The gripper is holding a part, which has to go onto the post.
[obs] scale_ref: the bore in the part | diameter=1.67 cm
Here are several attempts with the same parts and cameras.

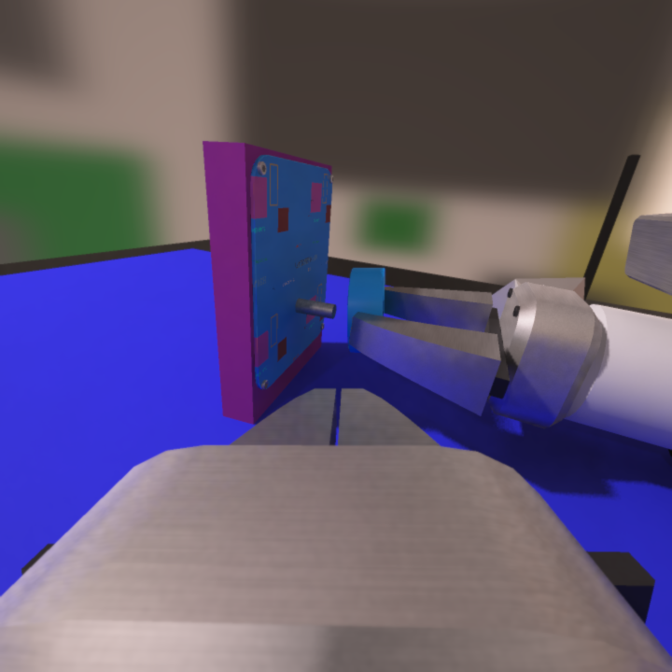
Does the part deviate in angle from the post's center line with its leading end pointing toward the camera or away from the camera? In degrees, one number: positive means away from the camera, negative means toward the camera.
-5.9

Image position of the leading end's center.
(352, 310)

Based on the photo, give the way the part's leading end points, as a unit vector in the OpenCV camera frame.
[-0.99, -0.04, 0.15]

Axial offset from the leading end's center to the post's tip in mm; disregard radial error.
10.6 mm

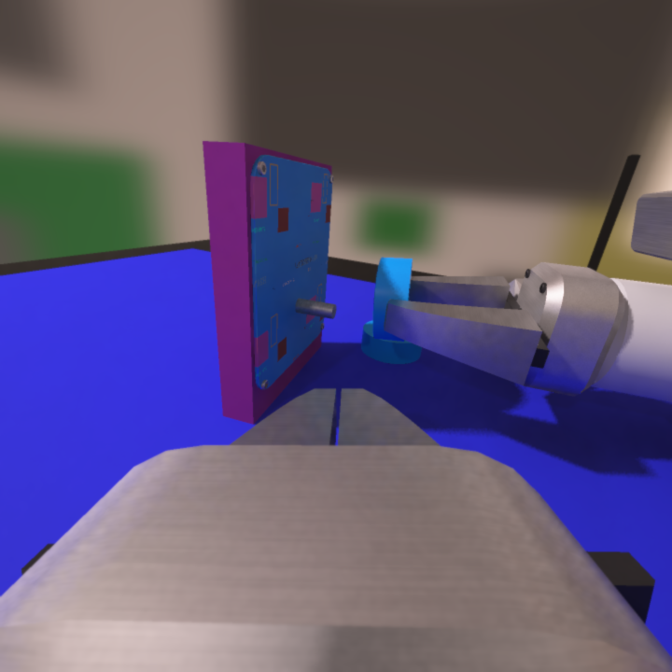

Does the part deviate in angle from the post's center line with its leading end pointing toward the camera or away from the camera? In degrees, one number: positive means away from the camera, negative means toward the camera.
-2.5

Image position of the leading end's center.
(378, 298)

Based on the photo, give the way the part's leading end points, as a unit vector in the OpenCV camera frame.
[-0.97, -0.10, 0.21]

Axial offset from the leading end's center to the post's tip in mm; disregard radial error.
22.4 mm

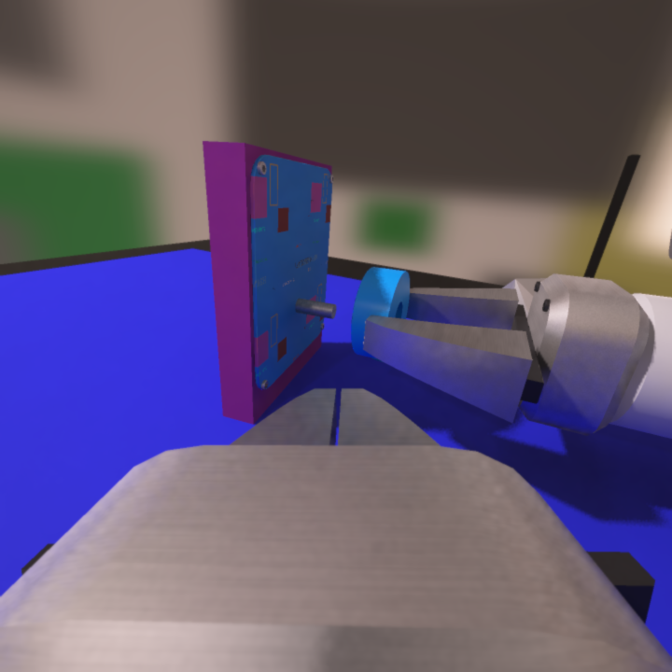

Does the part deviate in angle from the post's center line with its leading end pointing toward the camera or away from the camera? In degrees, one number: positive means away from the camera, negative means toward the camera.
6.4

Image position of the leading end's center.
(366, 311)

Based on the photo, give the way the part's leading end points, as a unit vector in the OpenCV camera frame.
[-0.91, -0.20, 0.35]

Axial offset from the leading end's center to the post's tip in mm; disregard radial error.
20.2 mm

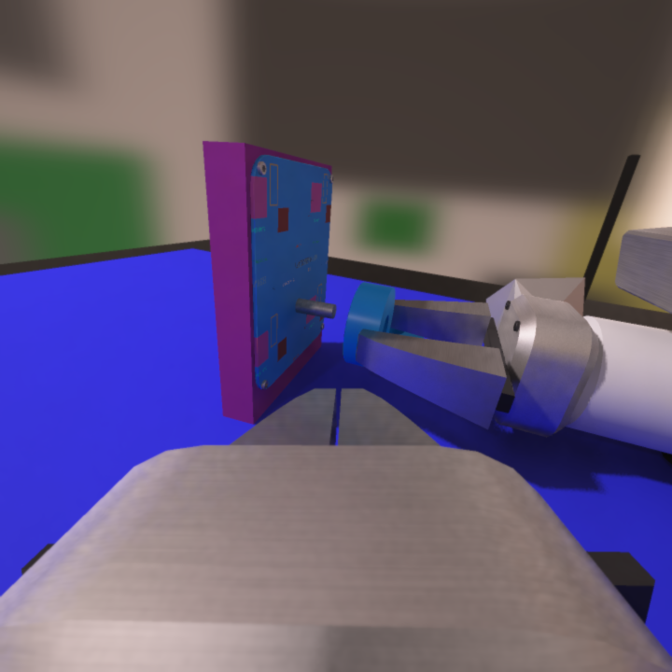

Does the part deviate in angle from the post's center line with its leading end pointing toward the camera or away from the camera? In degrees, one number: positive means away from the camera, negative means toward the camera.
0.8

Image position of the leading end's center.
(355, 322)

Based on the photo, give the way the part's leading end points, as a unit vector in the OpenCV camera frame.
[-0.94, -0.22, 0.26]

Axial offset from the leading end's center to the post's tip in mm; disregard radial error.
12.9 mm

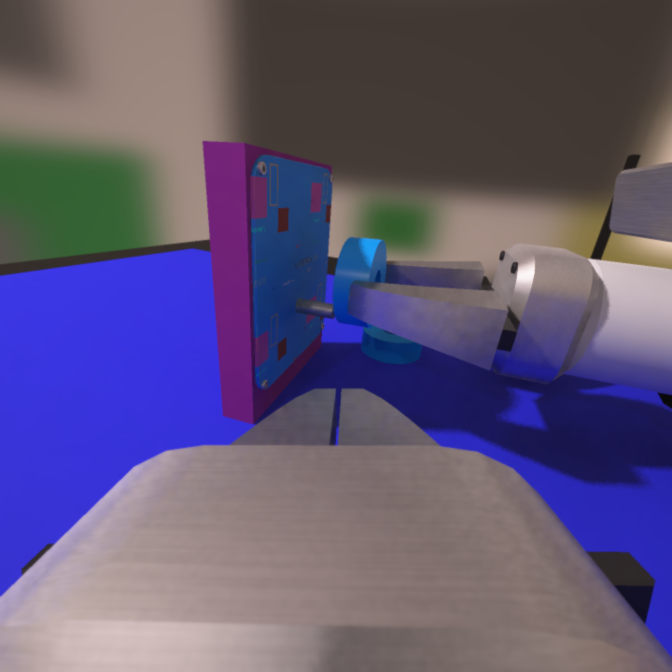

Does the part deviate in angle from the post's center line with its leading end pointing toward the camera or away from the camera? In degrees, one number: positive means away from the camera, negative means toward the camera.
1.7

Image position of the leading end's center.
(346, 281)

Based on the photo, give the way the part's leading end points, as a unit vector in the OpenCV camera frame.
[-0.95, -0.17, 0.28]

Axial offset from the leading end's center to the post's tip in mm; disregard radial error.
5.2 mm

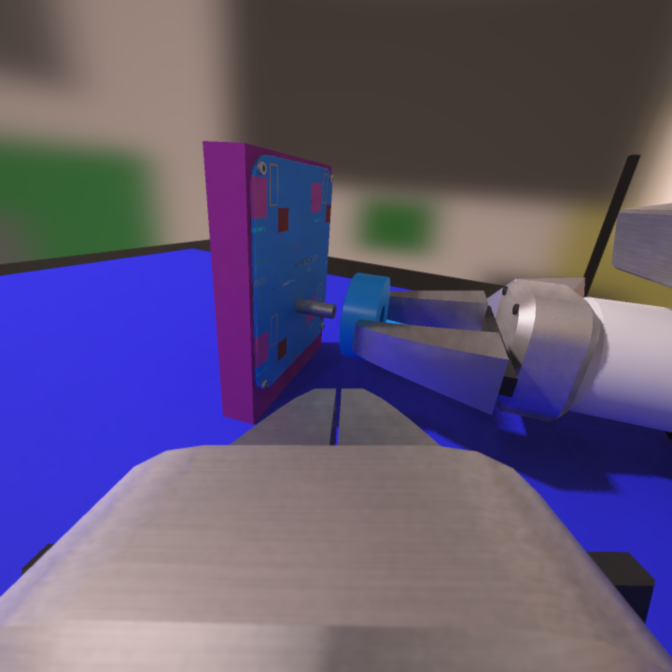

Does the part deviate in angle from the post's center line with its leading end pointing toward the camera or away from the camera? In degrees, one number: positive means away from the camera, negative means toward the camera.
0.0

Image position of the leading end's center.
(351, 314)

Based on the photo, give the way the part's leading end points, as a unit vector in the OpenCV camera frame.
[-0.95, -0.18, 0.25]

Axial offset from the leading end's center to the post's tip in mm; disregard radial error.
10.4 mm

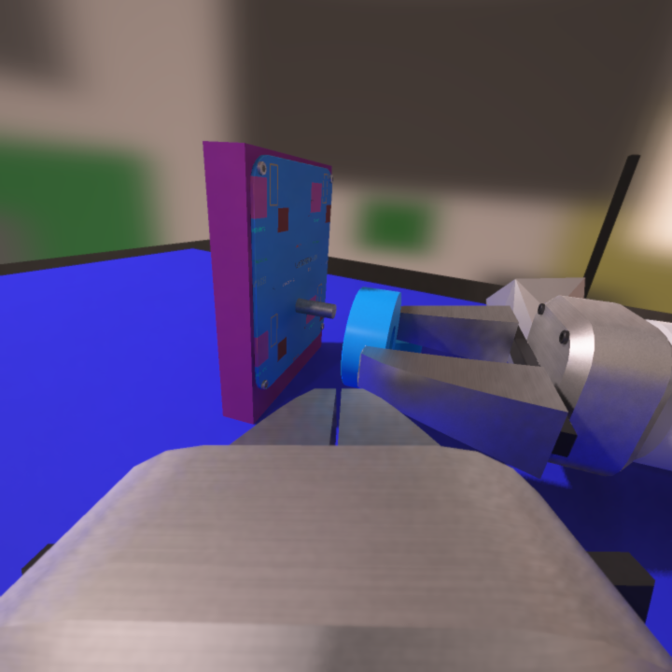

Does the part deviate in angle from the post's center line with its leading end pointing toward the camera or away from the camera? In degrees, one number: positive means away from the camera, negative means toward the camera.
0.0

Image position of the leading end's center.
(355, 336)

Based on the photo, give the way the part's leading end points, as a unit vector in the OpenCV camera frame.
[-0.95, -0.18, 0.25]

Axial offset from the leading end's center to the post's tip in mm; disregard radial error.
20.8 mm

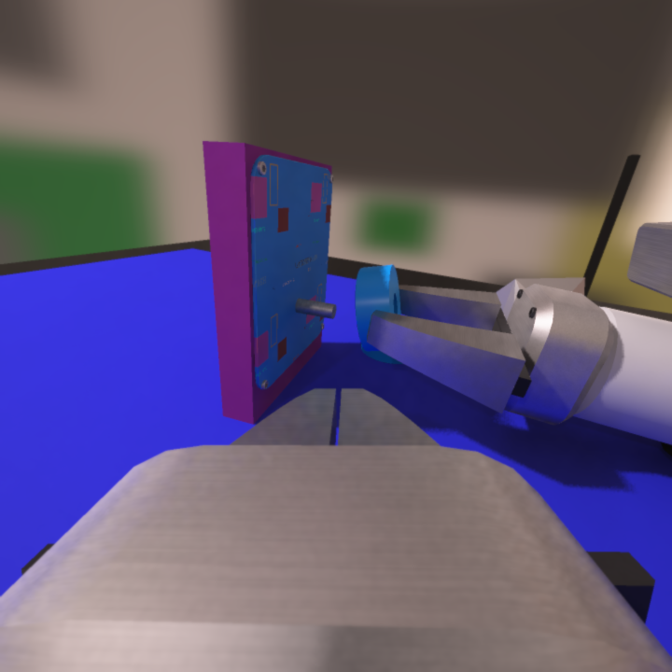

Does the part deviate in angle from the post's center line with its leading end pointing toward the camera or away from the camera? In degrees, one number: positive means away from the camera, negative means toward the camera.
2.5

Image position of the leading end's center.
(365, 309)

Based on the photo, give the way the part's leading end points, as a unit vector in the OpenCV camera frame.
[-0.95, 0.04, 0.30]

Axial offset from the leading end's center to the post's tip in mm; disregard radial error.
17.2 mm
